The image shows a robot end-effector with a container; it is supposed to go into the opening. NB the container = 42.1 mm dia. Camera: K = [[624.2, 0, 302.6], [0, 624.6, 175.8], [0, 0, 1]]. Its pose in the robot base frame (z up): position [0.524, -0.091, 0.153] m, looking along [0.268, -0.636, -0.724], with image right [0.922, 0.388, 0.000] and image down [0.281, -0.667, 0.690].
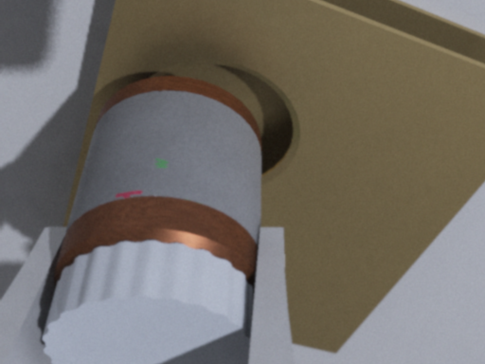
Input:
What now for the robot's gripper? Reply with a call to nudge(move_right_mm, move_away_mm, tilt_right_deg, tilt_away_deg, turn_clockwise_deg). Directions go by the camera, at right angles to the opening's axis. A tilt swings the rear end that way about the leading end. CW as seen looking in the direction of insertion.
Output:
nudge(8.7, 3.3, -3, -2, 0)
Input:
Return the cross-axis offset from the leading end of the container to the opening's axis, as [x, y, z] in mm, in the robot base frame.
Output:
[9.1, -2.1, 0.0]
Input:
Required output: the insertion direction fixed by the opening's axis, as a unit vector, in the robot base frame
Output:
[0.00, 0.00, -1.00]
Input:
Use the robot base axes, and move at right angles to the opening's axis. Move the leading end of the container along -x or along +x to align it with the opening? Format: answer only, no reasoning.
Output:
+x
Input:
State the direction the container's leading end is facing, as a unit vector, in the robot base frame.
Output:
[-0.06, 0.03, -1.00]
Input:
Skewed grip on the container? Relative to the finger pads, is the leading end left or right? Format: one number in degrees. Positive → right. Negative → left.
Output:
-2
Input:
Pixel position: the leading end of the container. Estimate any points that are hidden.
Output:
(180, 135)
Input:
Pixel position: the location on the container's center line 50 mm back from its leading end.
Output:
(158, 299)
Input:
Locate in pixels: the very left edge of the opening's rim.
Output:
(135, 117)
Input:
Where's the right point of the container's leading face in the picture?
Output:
(252, 147)
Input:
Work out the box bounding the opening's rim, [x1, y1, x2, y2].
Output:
[135, 66, 293, 188]
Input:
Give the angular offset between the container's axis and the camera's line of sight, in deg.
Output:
43 degrees
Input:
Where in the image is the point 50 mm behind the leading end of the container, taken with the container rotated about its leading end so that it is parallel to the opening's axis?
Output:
(146, 293)
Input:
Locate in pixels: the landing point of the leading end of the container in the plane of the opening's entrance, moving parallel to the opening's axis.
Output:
(185, 117)
